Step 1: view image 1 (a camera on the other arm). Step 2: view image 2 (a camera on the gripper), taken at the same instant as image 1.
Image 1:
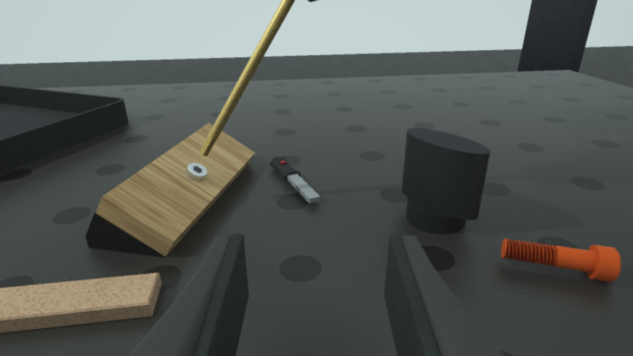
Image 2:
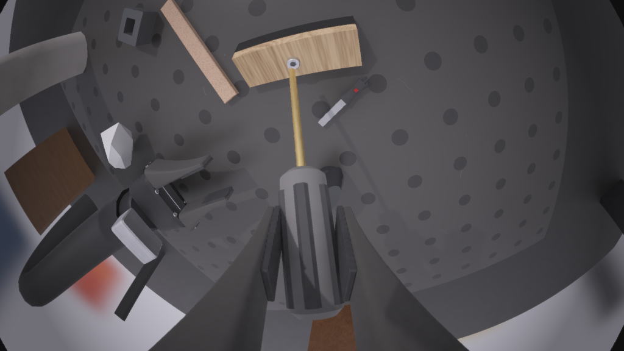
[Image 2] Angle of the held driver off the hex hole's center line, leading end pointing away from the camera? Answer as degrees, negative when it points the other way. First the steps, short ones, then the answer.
If it were straight, the held driver would be seen about 37° from end-on
It's seen about 35° from end-on
Its back end leans 37 - 35 = 2° towards the camera, so its leading end points away from the camera
Final answer: 2
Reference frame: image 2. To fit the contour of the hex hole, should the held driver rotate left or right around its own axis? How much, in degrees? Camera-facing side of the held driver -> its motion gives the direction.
Unclear from this view: probably between 43 degrees left and 11 degrees left. I'd look again from closer, or from another side.
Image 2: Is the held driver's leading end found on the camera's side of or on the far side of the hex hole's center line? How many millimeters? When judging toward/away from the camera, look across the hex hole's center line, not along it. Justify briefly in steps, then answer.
Image 2: leading end at [292, 70], hex hole at [293, 64]
Image 1: leading end at [203, 153], hex hole at [198, 169]
Let g be the gap along the axis, d the offset away from image 2's camera, and s the offset to the right in image 2
s ≈ -0.3 mm
In image 2 it looks 4.3 mm out along the axis: 0.59 g + 0.81 d = 4.3
In image 1 it looks 7.5 mm out along the axis: 0.81 g - 0.34 d + 0.47 s = 7.5
Solving: g = 8.9 mm, d = -1.2 mm
Final answer: camera's side, 1.2 mm
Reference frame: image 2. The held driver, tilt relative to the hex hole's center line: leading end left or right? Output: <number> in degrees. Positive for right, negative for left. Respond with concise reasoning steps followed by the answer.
Leading end at [292, 70]
50 mm back along its center line: [297, 122]
If it were straight, that would be at [286, 124]
The difference has a component of 10.5 px right
At about 1.8 px/mm, that's 10.5 / 1.8 = 5.8 mm
Its back end leans asin(5.8 / 50) = 7° that way, so its leading end points left
Final answer: -7
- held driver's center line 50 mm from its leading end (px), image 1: [254, 61]
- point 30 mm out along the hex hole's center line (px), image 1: [223, 120]
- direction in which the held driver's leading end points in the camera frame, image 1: [-0.54, 0.77, 0.35]
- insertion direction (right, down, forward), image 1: [-0.51, 0.72, 0.47]
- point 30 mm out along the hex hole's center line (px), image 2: [290, 91]
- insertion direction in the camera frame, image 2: [0.02, -0.91, 0.42]
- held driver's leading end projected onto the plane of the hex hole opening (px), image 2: [292, 63]
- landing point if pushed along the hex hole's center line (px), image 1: [196, 167]
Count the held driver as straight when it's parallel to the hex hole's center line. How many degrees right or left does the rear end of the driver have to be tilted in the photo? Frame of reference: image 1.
2° left.
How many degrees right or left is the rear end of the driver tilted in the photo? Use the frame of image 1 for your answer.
2° right.
